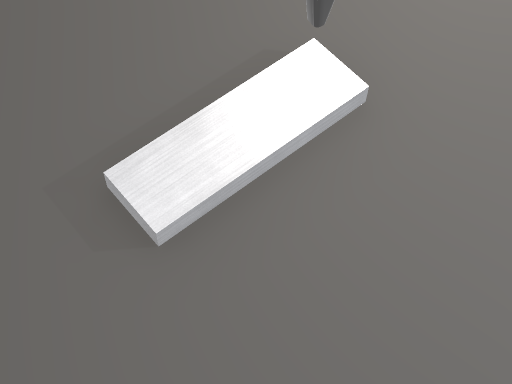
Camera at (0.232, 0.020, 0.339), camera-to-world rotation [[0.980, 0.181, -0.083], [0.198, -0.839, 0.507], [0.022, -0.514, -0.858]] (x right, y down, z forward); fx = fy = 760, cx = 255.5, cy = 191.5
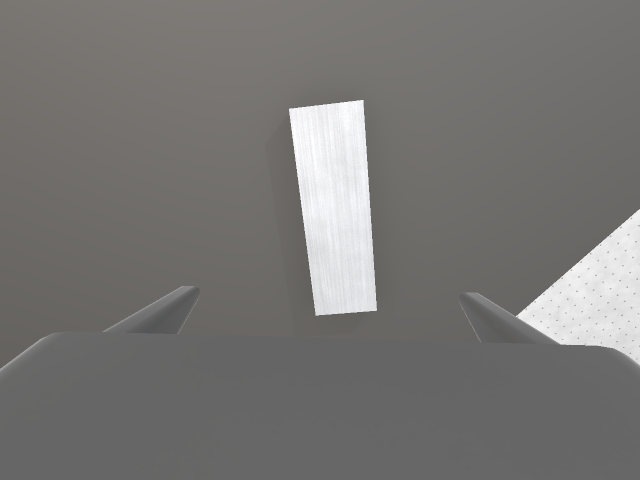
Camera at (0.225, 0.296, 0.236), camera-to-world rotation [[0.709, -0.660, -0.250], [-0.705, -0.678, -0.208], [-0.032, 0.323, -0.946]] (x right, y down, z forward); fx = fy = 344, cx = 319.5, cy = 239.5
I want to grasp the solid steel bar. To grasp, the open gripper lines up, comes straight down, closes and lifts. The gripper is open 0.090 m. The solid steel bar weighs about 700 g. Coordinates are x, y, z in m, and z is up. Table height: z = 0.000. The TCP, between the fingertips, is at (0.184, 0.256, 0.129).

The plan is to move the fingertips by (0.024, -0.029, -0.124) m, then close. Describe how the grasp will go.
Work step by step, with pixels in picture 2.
Open fingertips: (318, 214) and (450, 216)
Their height above the table: 0.005 m
Way in: a finger hits the solid steel bar at (317, 215).
Answer: A finger hits the solid steel bar on the way in.

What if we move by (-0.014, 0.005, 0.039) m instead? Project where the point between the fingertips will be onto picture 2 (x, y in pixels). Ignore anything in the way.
(274, 390)

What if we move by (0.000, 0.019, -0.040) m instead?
(299, 225)
